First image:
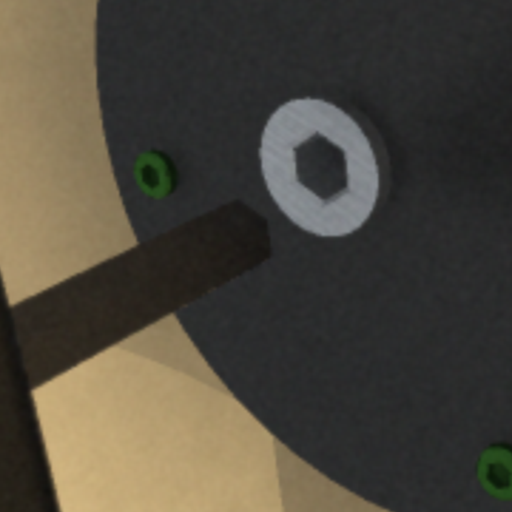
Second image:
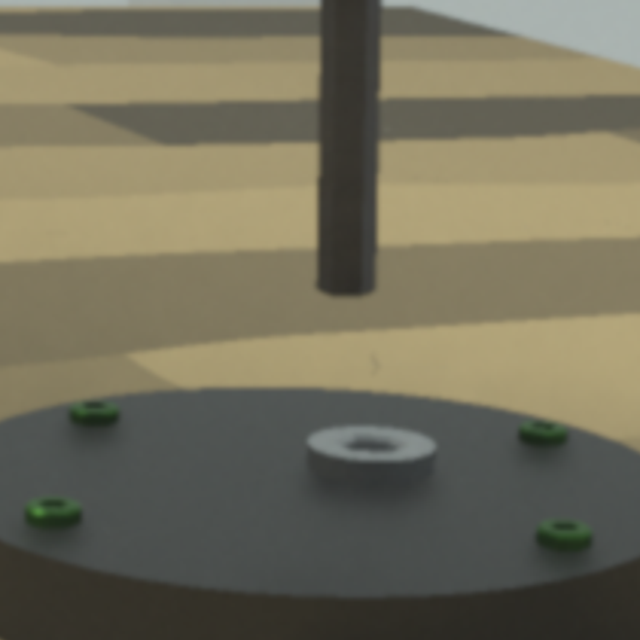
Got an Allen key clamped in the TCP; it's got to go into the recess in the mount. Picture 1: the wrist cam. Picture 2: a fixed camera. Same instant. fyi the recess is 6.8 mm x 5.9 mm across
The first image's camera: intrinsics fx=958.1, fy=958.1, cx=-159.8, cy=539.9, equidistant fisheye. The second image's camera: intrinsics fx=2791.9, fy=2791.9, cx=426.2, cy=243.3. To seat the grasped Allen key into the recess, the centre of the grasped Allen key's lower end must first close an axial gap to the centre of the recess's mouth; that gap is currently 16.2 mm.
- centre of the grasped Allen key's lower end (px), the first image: [245, 233]
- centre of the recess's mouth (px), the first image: [317, 168]
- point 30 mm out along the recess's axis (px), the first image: [105, 255]
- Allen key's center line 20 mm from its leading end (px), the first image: [83, 317]
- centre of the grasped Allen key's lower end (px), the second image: [346, 292]
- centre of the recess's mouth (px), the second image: [371, 443]
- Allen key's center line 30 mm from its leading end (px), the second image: [350, 8]
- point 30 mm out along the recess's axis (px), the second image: [384, 165]
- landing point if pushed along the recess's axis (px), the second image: [339, 441]
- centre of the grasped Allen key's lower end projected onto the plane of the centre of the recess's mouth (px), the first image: [343, 190]
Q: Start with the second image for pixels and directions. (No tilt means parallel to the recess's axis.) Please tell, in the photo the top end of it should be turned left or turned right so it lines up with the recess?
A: right
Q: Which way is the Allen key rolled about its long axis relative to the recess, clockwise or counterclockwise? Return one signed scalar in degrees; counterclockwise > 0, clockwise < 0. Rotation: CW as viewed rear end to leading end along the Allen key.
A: +1
